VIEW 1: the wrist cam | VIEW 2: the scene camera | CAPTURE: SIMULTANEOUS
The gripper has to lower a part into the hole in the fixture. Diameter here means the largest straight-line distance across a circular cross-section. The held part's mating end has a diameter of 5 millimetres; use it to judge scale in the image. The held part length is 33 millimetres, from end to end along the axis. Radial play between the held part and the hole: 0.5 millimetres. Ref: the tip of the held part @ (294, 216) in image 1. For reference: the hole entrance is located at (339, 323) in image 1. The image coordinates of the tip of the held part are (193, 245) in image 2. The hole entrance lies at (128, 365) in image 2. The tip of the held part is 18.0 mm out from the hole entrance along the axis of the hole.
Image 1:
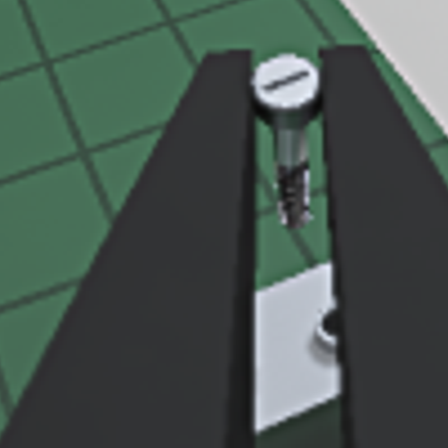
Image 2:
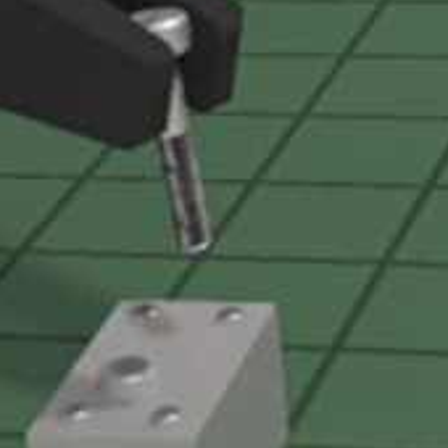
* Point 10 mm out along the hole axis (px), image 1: (339, 290)
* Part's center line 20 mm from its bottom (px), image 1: (290, 141)
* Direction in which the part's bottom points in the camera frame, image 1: [0.01, 0.66, 0.75]
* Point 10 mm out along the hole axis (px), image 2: (120, 301)
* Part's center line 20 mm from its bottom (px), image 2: (168, 110)
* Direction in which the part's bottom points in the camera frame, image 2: [0.15, 0.95, 0.27]
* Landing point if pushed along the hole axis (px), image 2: (206, 361)
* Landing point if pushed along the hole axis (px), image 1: (298, 280)

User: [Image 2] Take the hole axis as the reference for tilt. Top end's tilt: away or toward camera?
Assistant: away

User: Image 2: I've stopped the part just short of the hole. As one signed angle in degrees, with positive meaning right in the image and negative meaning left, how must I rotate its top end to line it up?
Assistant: 4°

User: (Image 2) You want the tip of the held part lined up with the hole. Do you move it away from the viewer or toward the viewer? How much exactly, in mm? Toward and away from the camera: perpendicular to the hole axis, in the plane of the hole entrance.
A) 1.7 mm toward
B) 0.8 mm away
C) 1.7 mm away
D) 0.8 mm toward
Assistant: C

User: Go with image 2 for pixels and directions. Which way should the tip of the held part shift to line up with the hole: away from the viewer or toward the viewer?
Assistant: Away
